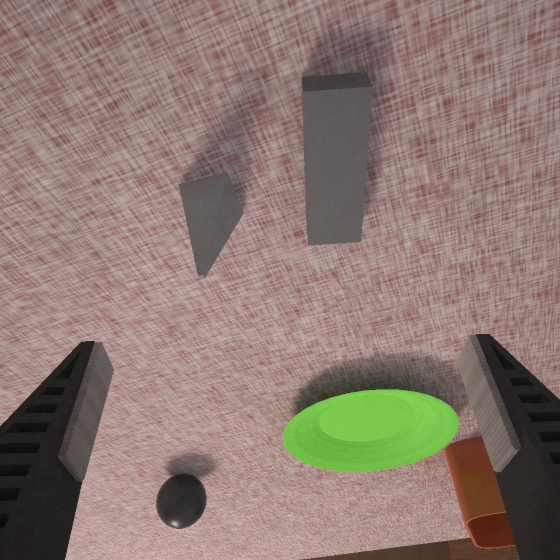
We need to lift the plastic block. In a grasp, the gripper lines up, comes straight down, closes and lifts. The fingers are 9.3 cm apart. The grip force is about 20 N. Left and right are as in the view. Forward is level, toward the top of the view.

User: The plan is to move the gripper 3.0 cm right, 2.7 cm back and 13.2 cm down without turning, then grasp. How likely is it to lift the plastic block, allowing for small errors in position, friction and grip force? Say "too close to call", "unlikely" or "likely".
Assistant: unlikely
